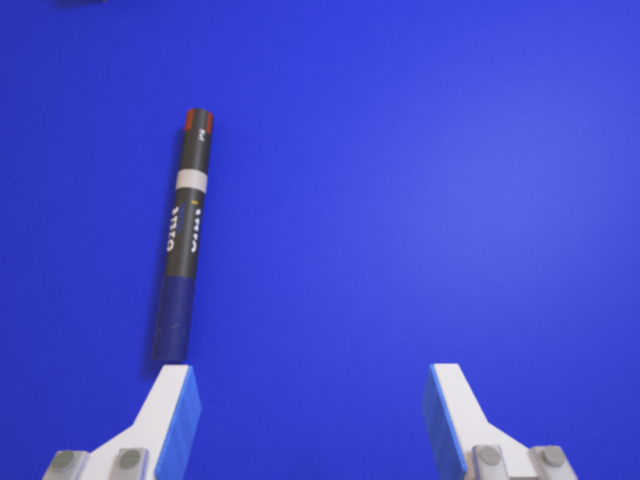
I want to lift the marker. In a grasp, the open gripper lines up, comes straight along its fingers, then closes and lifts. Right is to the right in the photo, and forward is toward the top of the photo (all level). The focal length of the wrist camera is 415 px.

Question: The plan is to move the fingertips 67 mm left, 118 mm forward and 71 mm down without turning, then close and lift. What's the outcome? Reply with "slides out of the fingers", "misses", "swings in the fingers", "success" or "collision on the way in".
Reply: success

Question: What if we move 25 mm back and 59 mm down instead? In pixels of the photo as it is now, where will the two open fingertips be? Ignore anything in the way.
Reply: (228, 449) and (393, 447)

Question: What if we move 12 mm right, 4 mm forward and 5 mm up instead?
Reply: (235, 374) and (468, 373)

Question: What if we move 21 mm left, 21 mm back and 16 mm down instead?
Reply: (140, 454) and (354, 452)

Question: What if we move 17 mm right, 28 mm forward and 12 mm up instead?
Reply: (251, 291) and (481, 290)

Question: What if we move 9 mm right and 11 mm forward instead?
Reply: (228, 349) and (448, 348)

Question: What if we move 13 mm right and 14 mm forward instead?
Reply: (242, 342) and (461, 341)

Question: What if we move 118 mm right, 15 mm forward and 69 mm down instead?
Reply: (484, 353) and (627, 352)

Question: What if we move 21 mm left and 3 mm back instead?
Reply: (127, 397) and (357, 396)
